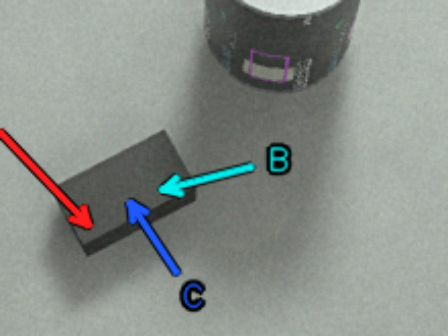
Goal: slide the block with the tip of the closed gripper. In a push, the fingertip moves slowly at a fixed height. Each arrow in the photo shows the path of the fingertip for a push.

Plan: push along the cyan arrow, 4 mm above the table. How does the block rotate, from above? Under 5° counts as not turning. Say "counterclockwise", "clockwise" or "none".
none
